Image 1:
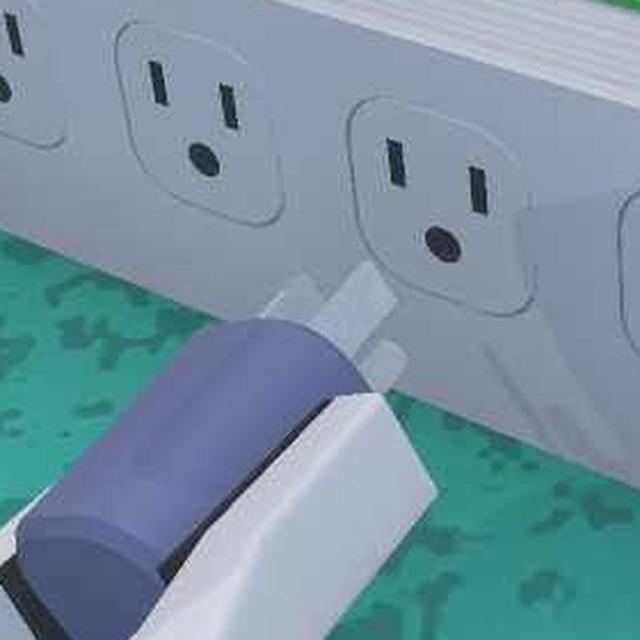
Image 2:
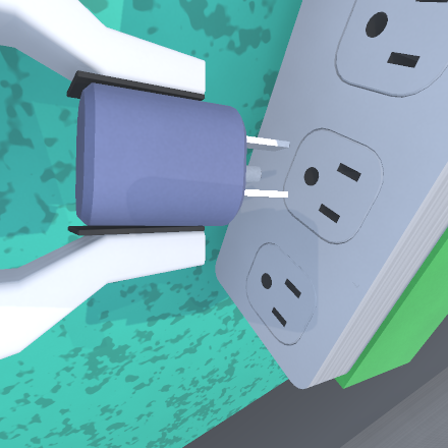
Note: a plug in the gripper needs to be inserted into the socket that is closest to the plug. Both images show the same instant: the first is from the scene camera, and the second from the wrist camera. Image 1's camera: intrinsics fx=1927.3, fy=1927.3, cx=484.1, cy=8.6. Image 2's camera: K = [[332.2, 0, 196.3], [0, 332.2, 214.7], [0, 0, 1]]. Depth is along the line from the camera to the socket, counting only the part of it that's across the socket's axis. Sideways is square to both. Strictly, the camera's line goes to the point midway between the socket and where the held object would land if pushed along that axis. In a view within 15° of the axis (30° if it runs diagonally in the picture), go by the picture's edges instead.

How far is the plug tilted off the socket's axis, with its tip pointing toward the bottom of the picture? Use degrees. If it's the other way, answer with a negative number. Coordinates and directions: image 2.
1
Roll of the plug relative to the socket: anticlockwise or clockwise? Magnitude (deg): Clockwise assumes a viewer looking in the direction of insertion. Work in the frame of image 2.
Anticlockwise, 29°
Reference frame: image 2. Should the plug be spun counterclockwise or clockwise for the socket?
Clockwise
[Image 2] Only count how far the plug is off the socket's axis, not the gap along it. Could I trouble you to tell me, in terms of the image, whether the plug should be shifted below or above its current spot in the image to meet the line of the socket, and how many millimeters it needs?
Below, 2.6 mm
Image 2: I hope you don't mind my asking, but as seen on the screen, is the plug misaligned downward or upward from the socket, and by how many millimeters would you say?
Upward, 2.6 mm
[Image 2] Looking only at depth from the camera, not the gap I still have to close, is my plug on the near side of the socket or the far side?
It's on the far side.
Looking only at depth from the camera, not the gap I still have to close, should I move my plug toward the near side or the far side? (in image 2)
Toward the near side.
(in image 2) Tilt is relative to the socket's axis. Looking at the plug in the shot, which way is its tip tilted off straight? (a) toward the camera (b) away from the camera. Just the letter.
a
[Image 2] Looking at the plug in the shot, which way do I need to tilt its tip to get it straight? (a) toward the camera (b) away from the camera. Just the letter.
b
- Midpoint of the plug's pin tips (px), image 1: (370,315)
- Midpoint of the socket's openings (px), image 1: (439,209)
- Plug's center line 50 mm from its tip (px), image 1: (116,617)
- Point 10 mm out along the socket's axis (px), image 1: (395,251)
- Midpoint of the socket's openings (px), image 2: (325,185)
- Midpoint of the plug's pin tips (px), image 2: (270,172)
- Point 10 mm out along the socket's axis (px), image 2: (300,183)
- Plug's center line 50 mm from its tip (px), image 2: (79,157)
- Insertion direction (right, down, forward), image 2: [0.87, -0.01, 0.48]
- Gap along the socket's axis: 16.1 mm
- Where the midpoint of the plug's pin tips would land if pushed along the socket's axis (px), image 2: (311,175)
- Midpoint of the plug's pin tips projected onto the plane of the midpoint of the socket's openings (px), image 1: (441,245)
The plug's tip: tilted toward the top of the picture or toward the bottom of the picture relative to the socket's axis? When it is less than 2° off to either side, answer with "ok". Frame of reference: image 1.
Up
